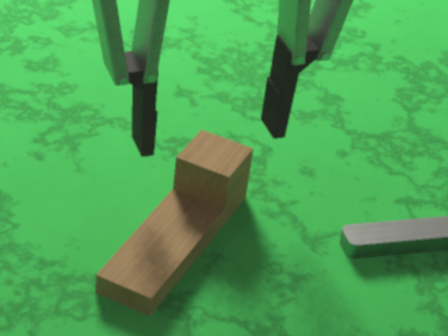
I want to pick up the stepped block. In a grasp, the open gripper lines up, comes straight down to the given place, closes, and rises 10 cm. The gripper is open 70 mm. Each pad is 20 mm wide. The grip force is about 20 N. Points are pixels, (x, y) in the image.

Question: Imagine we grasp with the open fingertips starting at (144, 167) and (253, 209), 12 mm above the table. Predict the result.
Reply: It's held firmly, and lifts cleanly.
